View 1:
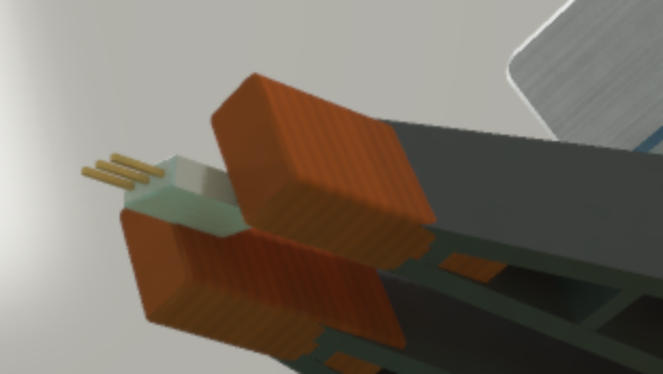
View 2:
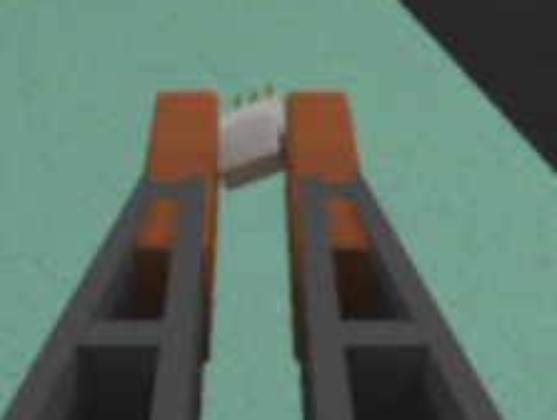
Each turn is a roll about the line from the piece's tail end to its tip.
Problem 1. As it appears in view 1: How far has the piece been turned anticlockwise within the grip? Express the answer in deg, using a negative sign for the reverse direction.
-23
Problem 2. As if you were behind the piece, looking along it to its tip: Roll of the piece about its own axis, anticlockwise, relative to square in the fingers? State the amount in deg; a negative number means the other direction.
23
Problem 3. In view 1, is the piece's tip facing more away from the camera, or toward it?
Toward
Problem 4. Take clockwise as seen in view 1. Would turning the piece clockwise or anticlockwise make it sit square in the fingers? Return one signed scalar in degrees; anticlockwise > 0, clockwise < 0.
23
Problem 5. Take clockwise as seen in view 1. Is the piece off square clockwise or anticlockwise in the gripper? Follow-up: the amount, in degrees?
23 degrees clockwise
